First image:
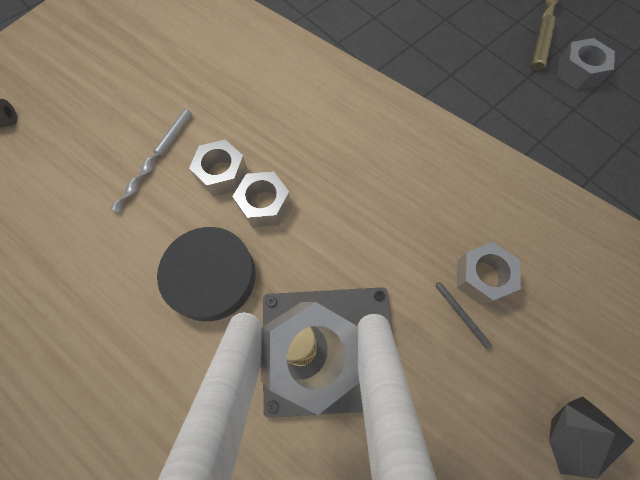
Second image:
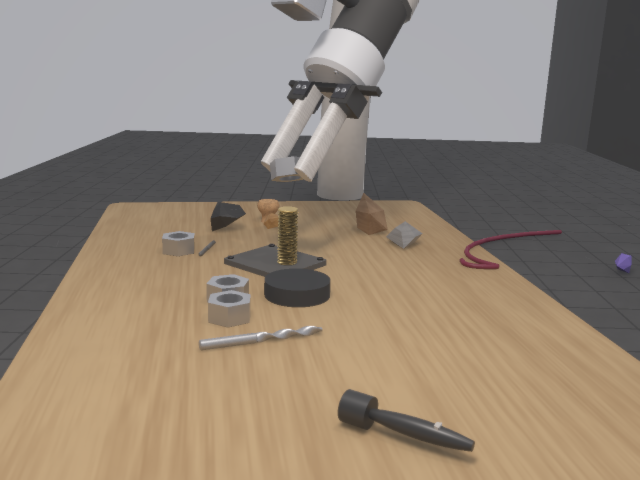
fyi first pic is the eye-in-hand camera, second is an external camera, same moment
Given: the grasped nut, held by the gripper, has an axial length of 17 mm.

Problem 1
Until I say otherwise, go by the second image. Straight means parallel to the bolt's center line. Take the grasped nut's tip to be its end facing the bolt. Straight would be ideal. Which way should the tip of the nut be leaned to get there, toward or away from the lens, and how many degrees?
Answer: Away from the lens, 22°
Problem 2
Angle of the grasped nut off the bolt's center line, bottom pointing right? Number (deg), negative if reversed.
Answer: 6
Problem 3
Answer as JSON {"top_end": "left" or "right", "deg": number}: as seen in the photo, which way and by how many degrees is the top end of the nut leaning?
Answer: {"top_end": "left", "deg": 6}
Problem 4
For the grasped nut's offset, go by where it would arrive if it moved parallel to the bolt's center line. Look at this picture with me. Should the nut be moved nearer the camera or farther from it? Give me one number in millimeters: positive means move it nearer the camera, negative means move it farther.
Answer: +8.9 mm
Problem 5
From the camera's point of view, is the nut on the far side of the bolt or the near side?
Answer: The far side
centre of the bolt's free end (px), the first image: [293, 339]
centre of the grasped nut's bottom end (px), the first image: [302, 351]
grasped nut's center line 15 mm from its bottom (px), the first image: [314, 356]
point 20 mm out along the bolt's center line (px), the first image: [290, 334]
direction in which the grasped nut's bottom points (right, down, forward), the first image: [-0.33, 0.15, 0.93]
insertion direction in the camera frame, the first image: [0.01, 0.35, 0.94]
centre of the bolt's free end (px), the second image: [288, 208]
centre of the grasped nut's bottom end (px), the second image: [290, 178]
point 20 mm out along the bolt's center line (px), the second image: [288, 188]
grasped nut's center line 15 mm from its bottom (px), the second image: [288, 163]
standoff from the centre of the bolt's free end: 2.78 cm
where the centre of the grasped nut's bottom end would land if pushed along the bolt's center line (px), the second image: [289, 206]
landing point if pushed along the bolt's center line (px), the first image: [305, 355]
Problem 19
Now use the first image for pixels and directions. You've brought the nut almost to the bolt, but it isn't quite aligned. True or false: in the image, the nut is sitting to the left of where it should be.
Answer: False
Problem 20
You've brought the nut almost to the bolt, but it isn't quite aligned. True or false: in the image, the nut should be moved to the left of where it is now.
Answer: True
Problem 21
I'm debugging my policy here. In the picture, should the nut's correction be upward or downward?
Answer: Upward
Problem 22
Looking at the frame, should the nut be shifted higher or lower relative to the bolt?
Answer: Higher
